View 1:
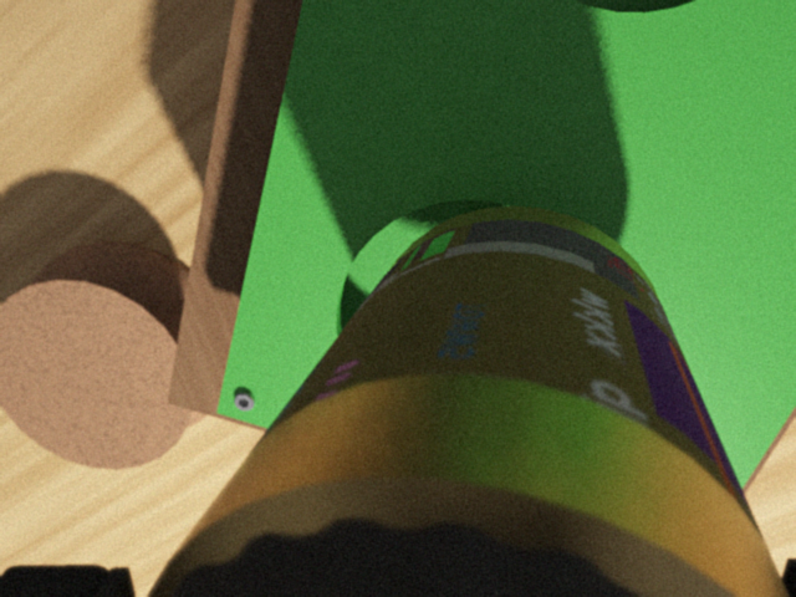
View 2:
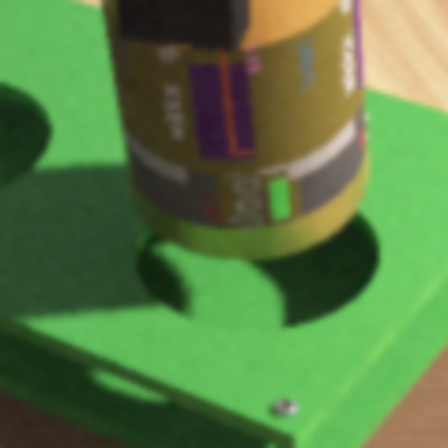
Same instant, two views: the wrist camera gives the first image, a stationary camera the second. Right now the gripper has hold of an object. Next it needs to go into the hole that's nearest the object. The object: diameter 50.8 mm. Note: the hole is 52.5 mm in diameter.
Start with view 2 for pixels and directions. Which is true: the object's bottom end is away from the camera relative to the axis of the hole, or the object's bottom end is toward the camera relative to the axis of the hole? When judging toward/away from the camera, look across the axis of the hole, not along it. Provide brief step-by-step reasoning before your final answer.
View 2: leading end at x=249, y=181, hole at x=256, y=251
View 1: leading end at x=511, y=345, hole at x=466, y=330
Let g be the gap along the axis, d the offset away from view 2's camera, and s the offset to the right in view 2
s ≈ -0.9 mm
In view 2 it looks 15.0 mm out along the axis: 0.78 g + 0.62 d = 15.0
In view 1 it looks 7.8 mm across the axis (right is positive): 0.98 d + 0.22 s = 7.8
Solving: g = 12.7 mm, d = 8.2 mm
Answer: Away
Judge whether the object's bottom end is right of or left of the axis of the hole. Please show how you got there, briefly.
Leading end at x=249, y=181, hole at x=256, y=251
Gap along the axis ≈ 12.7 mm
Pushed straight in, it lands at x=251, y=228
Its miss has a component of 4.3 px left
Scale that way ≈ 4.65 px/mm
Offset = 4.3 / 4.65 = 0.9 mm
Answer: Left
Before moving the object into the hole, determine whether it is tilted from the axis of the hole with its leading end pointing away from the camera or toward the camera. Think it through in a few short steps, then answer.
If it were straight, the object would be seen about 54° from end-on
It's seen about 46° from end-on
Its tail end leans 54 - 46 = 8° toward the camera, so its leading end points away from the camera
Answer: Away
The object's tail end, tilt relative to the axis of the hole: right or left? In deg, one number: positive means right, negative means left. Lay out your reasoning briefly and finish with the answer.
Leading end at x=249, y=181
30 mm back along its center line: x=238, y=77
If it were straight, that would be at x=244, y=65
The difference has a component of 6.8 px left
At about 4.88 px/mm, that's 6.8 / 4.88 = 1.4 mm
Its tail end leans asin(1.4 / 30) = 3° that way, so its leading end points right
Answer: -3
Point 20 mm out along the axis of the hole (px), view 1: x=468, y=379
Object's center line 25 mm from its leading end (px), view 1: x=501, y=420
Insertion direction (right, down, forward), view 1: [0.09, -0.37, 0.92]
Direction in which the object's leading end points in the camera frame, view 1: [0.23, -0.36, 0.91]
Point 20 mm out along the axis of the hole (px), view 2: x=253, y=177
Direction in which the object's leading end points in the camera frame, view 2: [0.17, 0.74, 0.65]
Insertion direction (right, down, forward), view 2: [0.12, 0.82, 0.56]
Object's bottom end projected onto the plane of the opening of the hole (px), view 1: x=506, y=316
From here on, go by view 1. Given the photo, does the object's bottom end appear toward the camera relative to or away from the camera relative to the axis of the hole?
Toward
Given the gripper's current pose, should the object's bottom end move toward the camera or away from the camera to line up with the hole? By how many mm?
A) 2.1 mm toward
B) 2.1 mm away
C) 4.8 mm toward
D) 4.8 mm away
B
